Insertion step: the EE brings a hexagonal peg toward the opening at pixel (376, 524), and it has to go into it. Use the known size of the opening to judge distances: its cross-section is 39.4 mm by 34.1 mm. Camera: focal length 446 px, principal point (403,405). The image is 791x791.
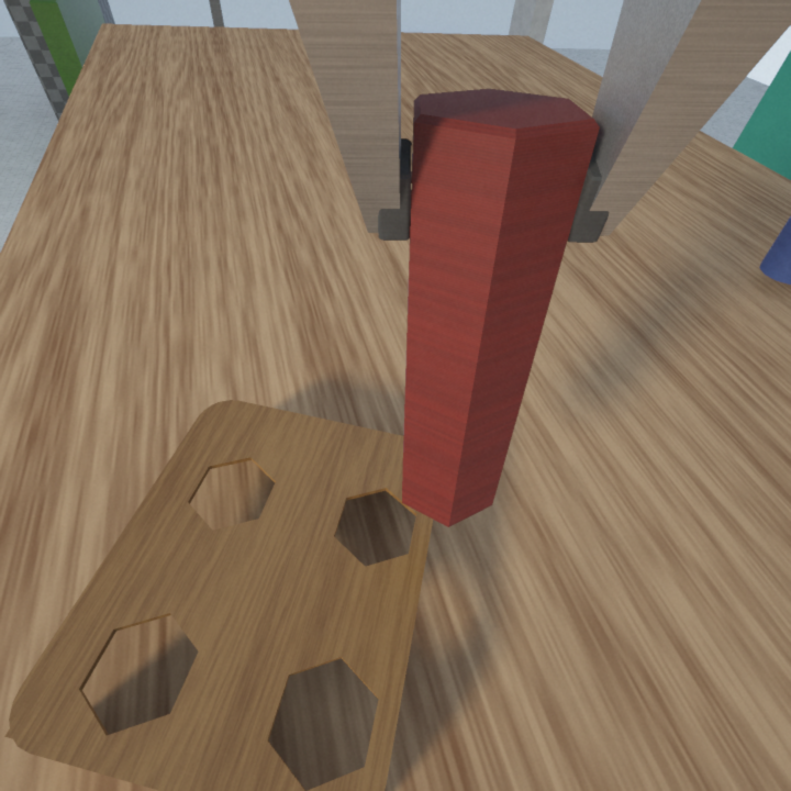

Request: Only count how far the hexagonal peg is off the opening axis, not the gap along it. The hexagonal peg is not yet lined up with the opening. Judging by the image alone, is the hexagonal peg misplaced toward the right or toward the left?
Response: Toward the right
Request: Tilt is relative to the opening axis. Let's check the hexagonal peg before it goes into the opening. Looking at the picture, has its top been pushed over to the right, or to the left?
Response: Left
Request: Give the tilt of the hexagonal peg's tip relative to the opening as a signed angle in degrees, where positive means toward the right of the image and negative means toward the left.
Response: +4°
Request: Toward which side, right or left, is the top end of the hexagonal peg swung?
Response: left
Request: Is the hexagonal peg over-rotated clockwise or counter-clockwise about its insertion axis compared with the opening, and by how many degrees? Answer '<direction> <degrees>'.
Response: counter-clockwise 11
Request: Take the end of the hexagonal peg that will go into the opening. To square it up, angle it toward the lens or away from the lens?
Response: Away from the lens
